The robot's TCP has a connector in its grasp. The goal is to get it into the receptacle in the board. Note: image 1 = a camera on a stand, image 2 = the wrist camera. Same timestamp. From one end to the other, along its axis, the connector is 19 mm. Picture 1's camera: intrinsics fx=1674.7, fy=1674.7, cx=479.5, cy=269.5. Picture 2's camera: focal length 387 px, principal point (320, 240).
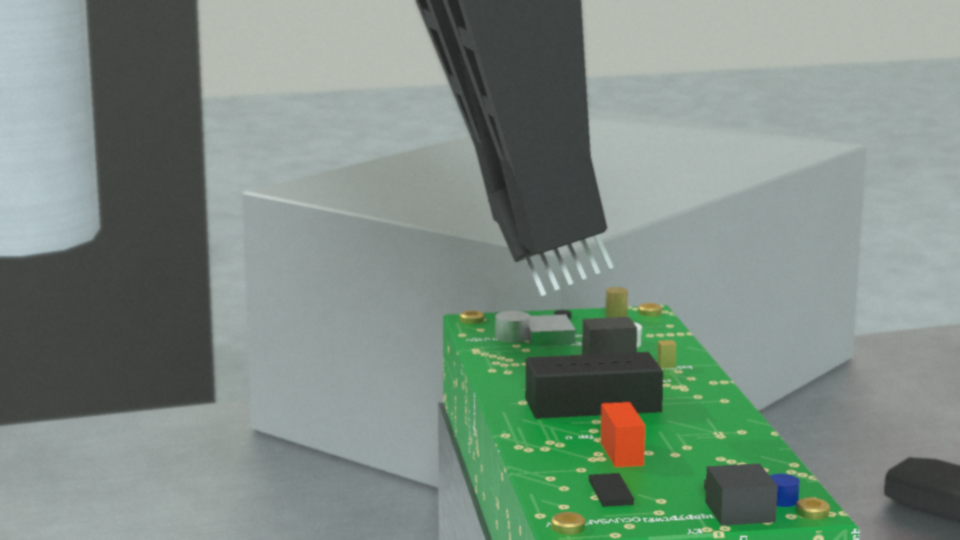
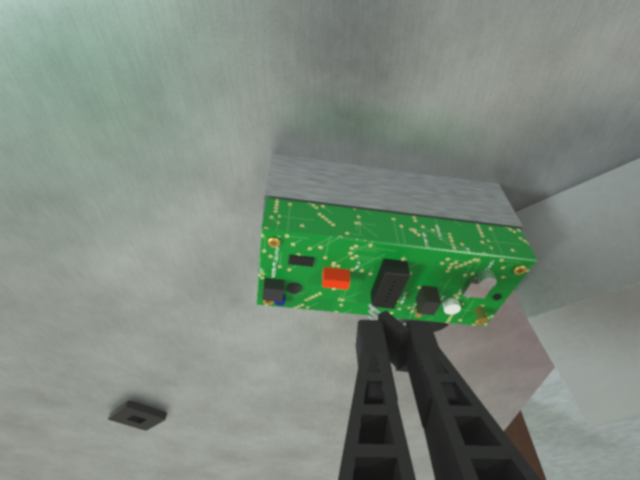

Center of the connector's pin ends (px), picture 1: (577, 282)
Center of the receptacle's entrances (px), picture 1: (593, 362)
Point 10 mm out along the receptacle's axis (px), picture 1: (594, 309)
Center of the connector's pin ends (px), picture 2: (369, 318)
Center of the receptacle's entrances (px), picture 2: (390, 292)
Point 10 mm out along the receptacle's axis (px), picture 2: (393, 311)
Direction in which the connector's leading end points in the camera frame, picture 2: [-0.49, -0.38, 0.78]
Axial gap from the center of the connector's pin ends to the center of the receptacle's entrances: 18.7 mm
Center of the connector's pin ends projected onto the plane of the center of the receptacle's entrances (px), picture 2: (365, 280)
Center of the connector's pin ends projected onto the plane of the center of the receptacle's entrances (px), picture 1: (575, 387)
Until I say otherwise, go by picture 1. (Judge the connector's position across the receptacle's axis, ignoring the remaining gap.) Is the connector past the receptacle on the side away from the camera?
No
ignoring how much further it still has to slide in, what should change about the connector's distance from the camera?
make it farther
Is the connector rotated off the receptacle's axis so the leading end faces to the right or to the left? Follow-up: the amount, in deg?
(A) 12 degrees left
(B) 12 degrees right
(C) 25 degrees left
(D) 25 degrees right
D
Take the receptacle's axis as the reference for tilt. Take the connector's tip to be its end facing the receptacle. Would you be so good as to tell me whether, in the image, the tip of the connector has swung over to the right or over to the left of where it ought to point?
It has swung 25° over to the right.
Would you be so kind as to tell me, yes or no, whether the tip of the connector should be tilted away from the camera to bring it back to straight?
Yes
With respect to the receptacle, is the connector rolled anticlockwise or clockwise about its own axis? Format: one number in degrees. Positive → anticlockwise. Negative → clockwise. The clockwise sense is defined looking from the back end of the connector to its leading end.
+7
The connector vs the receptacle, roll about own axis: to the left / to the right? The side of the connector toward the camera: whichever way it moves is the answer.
Right
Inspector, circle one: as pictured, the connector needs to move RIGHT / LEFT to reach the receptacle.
Right
